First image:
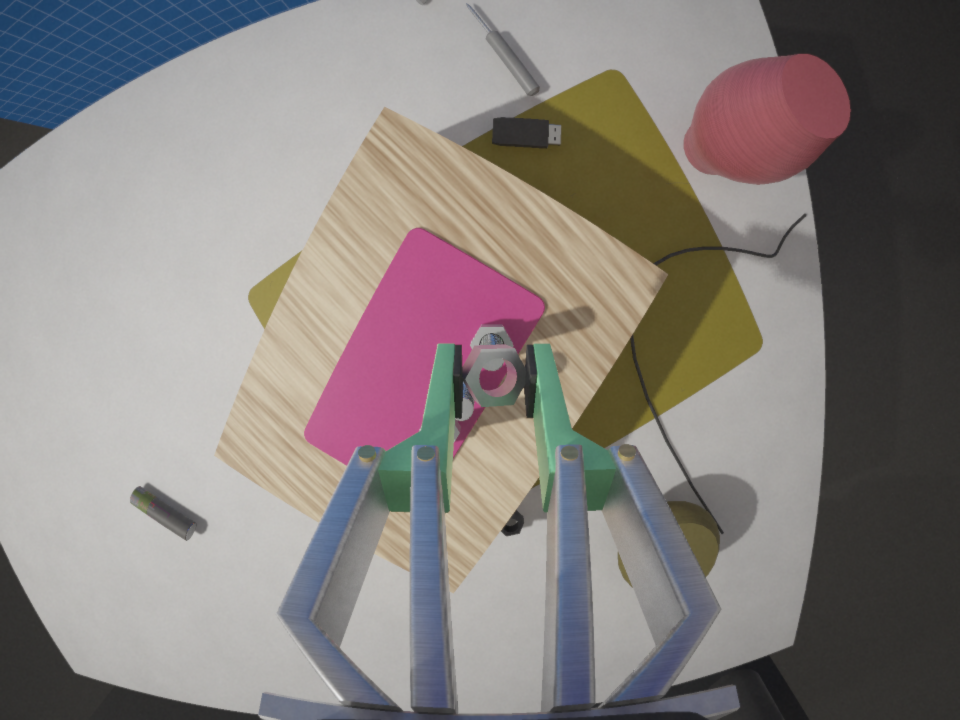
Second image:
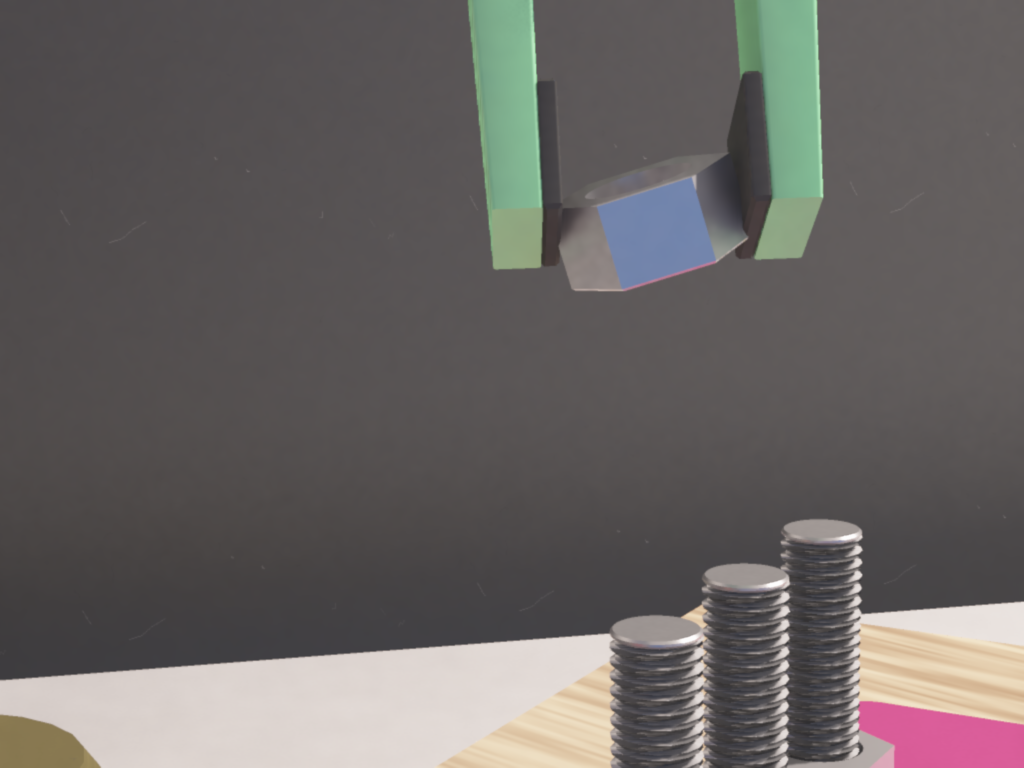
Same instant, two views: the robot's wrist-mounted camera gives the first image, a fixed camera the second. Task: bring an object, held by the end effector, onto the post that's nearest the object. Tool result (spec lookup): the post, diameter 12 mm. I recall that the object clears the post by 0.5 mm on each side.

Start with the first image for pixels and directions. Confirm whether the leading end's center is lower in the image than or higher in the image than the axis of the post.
Higher
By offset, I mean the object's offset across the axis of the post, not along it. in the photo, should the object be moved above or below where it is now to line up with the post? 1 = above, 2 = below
2
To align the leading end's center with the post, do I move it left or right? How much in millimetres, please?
Right, 0.6 mm
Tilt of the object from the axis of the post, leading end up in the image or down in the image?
Down
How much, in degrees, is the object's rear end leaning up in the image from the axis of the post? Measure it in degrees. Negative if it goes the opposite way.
+2
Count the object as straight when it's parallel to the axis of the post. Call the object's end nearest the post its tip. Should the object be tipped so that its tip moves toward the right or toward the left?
Its tip should move toward the right.
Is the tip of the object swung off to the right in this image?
No.
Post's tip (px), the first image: (491, 358)
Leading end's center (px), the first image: (489, 372)
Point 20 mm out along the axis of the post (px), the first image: (491, 367)
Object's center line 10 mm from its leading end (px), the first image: (498, 377)
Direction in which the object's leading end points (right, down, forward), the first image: [-0.26, -0.14, 0.95]
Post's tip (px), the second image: (656, 628)
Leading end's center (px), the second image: (662, 263)
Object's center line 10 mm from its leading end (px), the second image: (638, 182)
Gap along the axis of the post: 45.8 mm
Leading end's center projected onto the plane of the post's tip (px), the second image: (664, 638)
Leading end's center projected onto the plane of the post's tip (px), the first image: (490, 349)
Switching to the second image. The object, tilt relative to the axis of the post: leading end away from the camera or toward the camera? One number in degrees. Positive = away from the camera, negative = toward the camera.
+4
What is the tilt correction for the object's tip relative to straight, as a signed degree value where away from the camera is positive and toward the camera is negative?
-4°
